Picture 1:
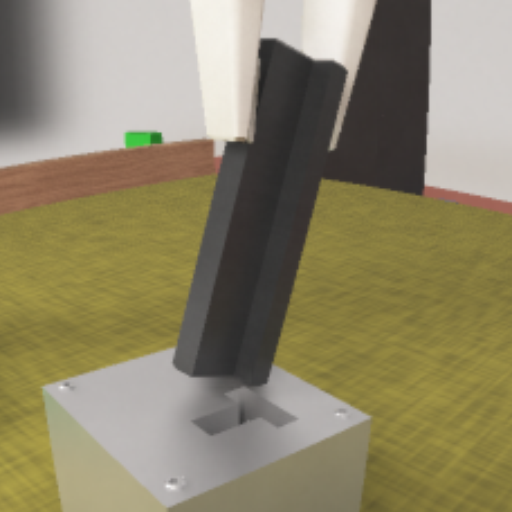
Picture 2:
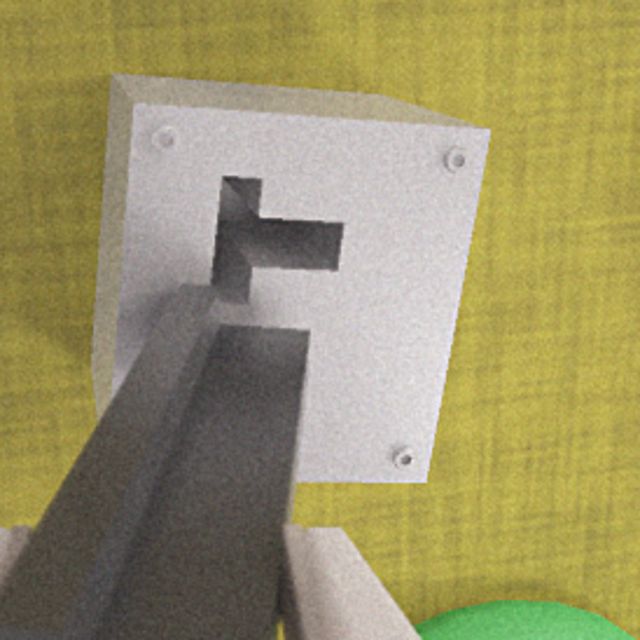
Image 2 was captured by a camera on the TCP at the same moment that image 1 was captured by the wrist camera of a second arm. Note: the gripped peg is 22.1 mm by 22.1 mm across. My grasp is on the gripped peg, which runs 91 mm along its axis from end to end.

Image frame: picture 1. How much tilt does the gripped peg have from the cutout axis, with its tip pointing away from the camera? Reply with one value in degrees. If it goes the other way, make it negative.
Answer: -12

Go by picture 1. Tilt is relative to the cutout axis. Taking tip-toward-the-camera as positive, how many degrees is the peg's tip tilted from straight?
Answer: 12 degrees
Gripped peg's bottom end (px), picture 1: (211, 373)
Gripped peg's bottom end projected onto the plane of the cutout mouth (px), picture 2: (241, 339)

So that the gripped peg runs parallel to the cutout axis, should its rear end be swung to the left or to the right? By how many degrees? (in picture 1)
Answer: Left, 14°

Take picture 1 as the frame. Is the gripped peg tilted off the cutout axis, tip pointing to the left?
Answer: Yes
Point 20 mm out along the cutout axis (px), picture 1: (237, 342)

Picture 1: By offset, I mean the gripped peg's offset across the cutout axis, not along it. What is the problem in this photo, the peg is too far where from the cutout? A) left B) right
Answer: A

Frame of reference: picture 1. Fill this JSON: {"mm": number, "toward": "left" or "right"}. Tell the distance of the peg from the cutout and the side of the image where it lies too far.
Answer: {"mm": 6.7, "toward": "left"}
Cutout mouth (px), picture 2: (278, 243)
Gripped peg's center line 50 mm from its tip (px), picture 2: (198, 497)
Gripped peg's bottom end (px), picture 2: (245, 346)
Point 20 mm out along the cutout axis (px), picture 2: (311, 279)
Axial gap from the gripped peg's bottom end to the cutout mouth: 3.4 mm
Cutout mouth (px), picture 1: (236, 414)
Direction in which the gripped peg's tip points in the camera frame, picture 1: [-0.24, 0.94, 0.25]

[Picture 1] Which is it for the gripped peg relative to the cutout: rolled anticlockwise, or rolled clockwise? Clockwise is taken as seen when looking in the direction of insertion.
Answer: Anticlockwise

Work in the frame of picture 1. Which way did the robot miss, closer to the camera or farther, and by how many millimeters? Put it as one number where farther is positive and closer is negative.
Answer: +17.0 mm
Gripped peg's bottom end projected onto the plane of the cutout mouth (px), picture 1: (211, 384)
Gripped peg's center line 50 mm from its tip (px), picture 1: (256, 195)
